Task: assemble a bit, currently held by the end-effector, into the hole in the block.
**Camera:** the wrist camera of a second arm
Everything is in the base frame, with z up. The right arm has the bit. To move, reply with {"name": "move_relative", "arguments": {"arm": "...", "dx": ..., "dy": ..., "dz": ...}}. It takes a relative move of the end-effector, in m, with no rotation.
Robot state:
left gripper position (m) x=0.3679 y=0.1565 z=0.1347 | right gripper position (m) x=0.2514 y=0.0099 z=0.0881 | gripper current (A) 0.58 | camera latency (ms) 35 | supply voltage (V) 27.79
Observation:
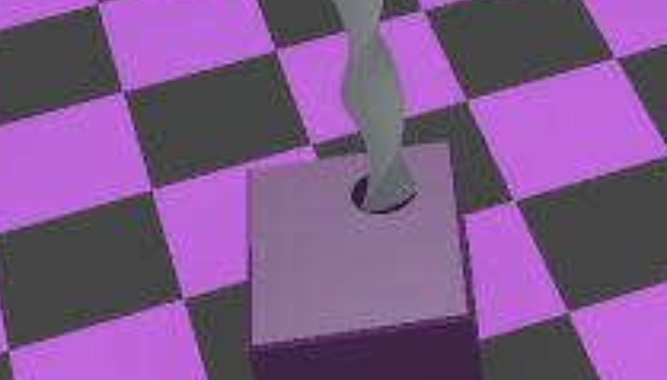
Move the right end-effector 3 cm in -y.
{"name": "move_relative", "arguments": {"arm": "right", "dx": 0.0000, "dy": -0.0300, "dz": 0.0000}}
